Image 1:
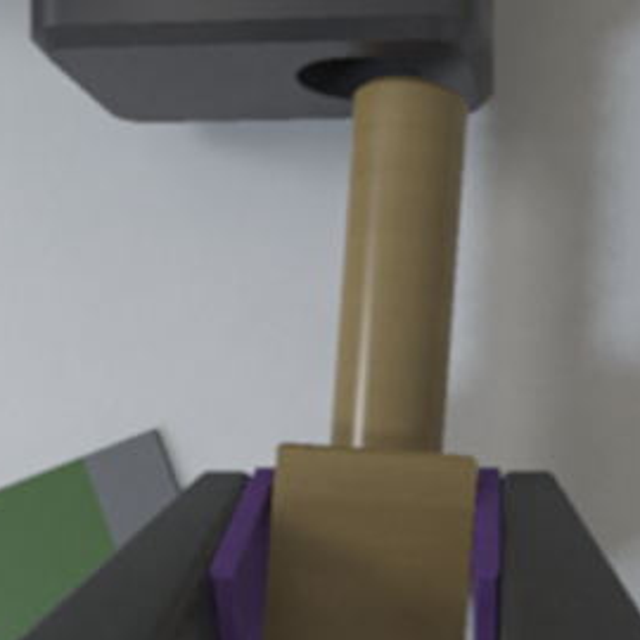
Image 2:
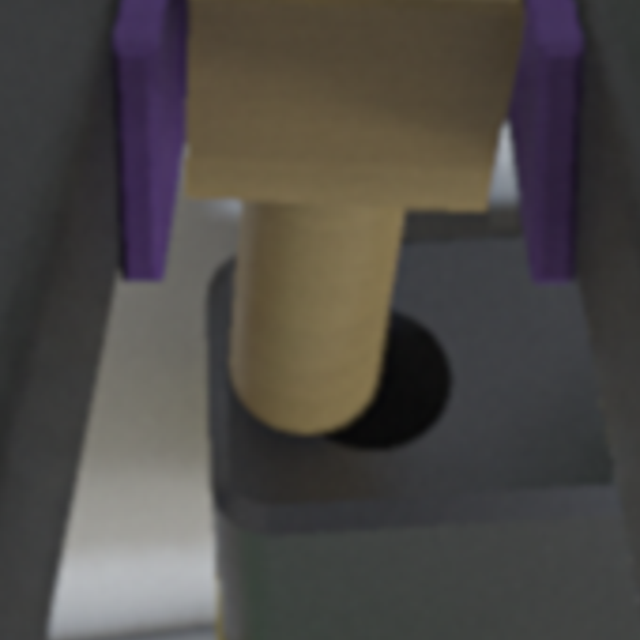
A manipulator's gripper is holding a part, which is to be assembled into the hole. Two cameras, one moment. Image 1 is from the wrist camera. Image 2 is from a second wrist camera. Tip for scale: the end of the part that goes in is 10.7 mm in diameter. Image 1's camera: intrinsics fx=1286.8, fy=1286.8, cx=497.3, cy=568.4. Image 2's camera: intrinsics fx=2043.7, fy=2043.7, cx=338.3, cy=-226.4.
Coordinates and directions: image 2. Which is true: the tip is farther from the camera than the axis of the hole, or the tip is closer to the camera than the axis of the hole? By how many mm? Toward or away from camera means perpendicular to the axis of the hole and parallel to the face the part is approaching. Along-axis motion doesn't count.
0 mm

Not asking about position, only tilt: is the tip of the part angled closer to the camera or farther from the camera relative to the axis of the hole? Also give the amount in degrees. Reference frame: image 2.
Farther, 1°

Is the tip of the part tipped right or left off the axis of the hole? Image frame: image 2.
Left

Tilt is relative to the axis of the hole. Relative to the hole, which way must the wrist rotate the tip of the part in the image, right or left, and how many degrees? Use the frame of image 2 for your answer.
Right, 4 degrees
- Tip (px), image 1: [412, 95]
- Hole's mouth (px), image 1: [358, 79]
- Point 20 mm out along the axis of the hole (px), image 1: [359, 292]
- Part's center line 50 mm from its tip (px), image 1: [373, 625]
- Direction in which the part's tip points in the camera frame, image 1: [0.07, -1.00, -0.01]
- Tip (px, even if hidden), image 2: [303, 368]
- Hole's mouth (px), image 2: [372, 378]
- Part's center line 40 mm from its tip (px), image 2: [342, 26]
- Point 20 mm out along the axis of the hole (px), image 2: [375, 221]
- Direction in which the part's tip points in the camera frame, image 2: [-0.07, 0.71, 0.70]
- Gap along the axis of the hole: 2 mm
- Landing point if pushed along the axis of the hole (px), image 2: [303, 380]
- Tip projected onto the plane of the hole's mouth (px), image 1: [412, 78]

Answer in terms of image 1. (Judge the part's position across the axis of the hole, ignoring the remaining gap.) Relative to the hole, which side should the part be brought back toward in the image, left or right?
Left
